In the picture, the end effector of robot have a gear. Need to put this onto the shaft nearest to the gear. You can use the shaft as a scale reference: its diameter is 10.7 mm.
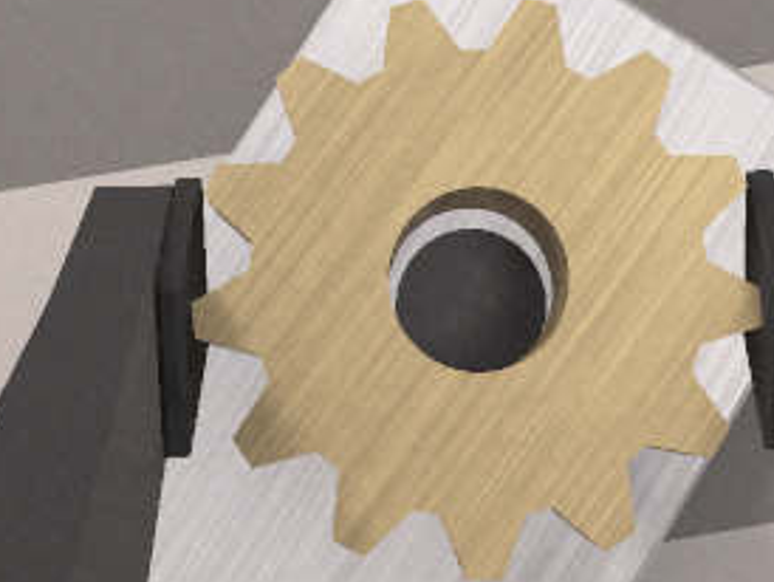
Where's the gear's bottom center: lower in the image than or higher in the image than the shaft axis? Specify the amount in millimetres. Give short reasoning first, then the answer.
Bottom at (469, 292), shaft at (471, 305)
Gap along the axis ≈ 2.5 mm
Pushed straight on, it lands at (470, 293)
Its miss has a component of 11.8 px toward the top of the picture
Scale that way ≈ 14.49 px/mm
Offset = 11.8 / 14.49 = 0.8 mm
So: 0.8 mm higher
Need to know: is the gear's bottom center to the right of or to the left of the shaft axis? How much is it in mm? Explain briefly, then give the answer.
Bottom at (469, 292), shaft at (471, 305)
Gap along the axis ≈ 2.5 mm
Pushed straight on, it lands at (470, 293)
Its miss has a component of 1.2 px to the left
Scale that way ≈ 14.13 px/mm
Offset = 1.2 / 14.13 = 0.1 mm
So: 0.1 mm left
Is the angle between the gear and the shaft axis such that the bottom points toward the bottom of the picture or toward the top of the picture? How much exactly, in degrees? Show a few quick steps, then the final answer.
Bottom at (469, 292)
10 mm back along its center line: (474, 285)
If it were straight, that would be at (469, 285)
The difference has a component of 0.6 px toward the top of the picture
At about 15.44 px/mm, that's 0.6 / 15.44 = 0.0 mm
Its tail end leans asin(0.0 / 10) = 0° that way
So: 0°
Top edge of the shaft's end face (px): (471, 228)
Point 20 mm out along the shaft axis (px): (470, 293)
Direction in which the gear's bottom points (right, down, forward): [-0.03, 0.26, 0.96]
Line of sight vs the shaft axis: 2°
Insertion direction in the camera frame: [0.00, 0.26, 0.97]
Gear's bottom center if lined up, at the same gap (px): (471, 303)
